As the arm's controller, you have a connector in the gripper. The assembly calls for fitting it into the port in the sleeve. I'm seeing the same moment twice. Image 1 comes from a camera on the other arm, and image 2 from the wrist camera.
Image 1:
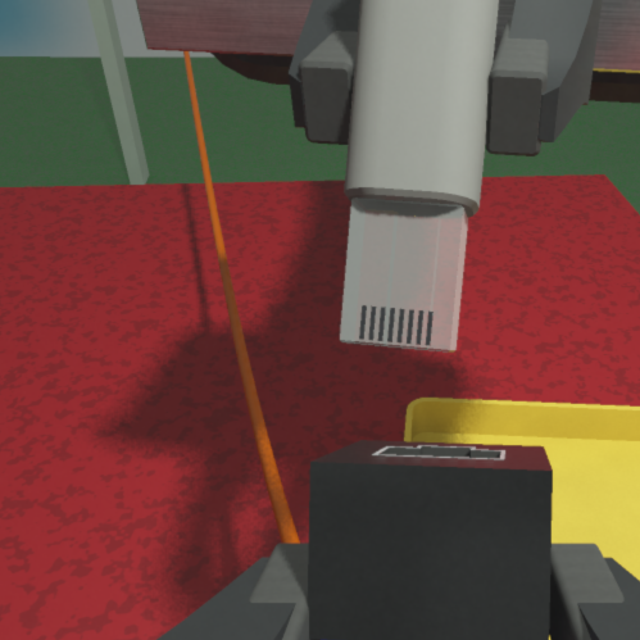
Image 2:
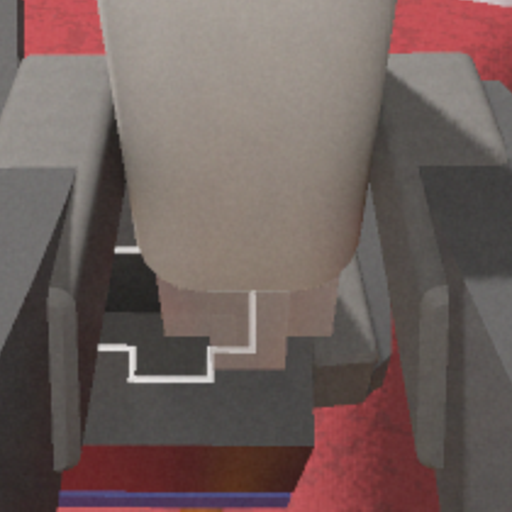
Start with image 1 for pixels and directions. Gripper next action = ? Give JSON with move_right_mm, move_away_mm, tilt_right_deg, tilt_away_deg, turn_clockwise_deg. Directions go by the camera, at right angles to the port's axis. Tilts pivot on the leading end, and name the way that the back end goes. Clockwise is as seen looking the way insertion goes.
{"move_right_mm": 4.7, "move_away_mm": -3.4, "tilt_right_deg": -4, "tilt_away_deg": 2, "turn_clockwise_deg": 0}
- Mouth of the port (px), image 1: [441, 452]
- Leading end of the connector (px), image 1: [399, 347]
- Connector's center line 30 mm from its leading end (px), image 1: [425, 64]
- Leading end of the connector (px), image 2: [248, 289]
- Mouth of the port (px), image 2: [173, 299]
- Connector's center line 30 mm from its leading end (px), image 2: [247, 90]
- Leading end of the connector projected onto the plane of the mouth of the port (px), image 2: [237, 336]
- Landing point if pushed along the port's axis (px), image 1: [397, 448]

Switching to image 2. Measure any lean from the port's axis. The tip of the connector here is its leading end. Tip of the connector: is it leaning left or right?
Right.

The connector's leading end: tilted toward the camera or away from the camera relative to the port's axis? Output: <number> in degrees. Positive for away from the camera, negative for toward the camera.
-1

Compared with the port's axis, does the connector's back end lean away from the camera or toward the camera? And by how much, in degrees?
Away, 1 deg
